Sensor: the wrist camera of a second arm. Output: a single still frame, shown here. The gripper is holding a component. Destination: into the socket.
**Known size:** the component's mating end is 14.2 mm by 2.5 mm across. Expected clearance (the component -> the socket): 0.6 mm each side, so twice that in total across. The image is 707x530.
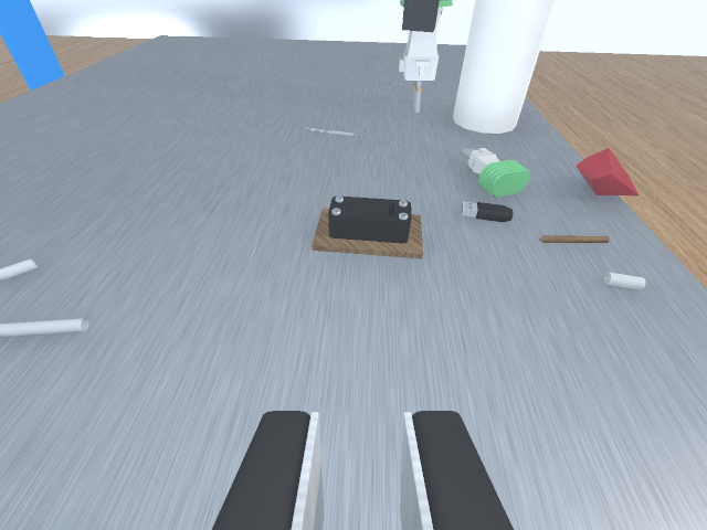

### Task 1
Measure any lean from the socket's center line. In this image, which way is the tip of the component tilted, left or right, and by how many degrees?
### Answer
Right, 3 degrees

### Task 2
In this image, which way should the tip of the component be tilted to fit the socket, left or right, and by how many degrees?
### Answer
Left, 3 degrees

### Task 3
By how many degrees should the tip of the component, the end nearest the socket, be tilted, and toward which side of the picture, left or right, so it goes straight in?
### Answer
3° to the left

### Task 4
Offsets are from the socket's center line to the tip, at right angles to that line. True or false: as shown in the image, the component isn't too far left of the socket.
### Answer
True

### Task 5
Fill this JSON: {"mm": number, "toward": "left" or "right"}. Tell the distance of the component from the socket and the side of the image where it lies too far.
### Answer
{"mm": 7.9, "toward": "right"}
